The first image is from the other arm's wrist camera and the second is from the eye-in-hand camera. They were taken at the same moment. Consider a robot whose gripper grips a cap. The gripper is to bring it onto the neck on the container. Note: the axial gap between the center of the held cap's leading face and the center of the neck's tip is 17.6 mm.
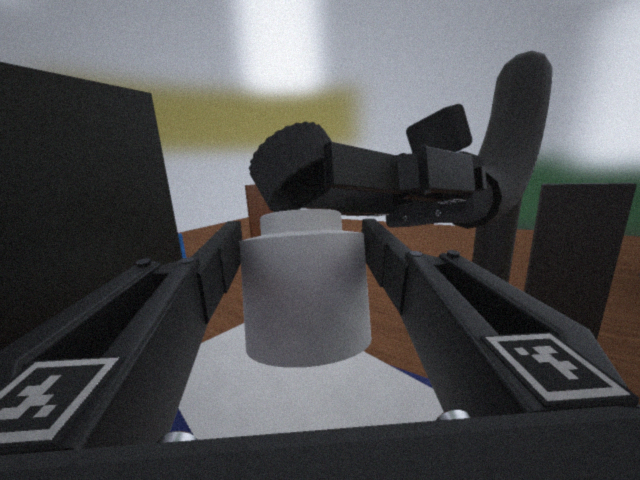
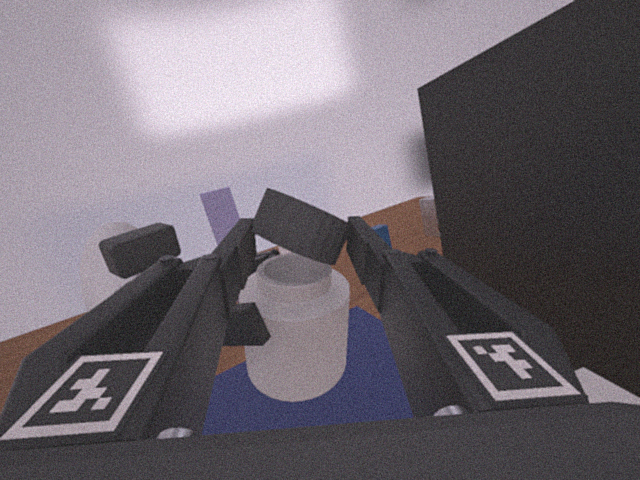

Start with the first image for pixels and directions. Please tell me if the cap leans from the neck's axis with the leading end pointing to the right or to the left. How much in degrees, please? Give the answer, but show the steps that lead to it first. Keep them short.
Leading end at [308, 187]
20 mm back along its center line: [292, 162]
If it were straight, that would be at [306, 155]
The difference has a component of 13.9 px to the left
At about 1.59 px/mm, that's 13.9 / 1.59 = 8.7 mm
Its rear end leans asin(8.7 / 20) = 26° that way, so its leading end points to the right
Final answer: 26° right

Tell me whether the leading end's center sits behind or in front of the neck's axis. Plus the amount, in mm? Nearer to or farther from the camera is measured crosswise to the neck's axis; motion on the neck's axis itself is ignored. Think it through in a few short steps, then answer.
The first image: leading end at [308, 187], neck at [300, 215]
The second image: leading end at [293, 246], neck at [294, 267]
Let g be the gap along the axis, d the offset away from the first image's camera, and s the offset to the right in the first image
s ≈ 5.7 mm
In the first image it looks 17.0 mm out along the axis: 0.99 g - 0.13 d = 17.0
In the second image it looks -0.3 mm across the axis (right is positive): 0.83 d - 0.56 s = -0.3
Solving: g = 17.6 mm, d = 3.5 mm
Final answer: 3.5 mm behind

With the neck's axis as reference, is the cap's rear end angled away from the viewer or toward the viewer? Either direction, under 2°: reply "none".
away
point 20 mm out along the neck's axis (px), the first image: [298, 182]
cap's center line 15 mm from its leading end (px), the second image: [303, 223]
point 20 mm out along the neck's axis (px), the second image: [293, 238]
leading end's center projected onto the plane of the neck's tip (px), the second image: [294, 272]
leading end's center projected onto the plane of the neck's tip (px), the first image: [310, 215]
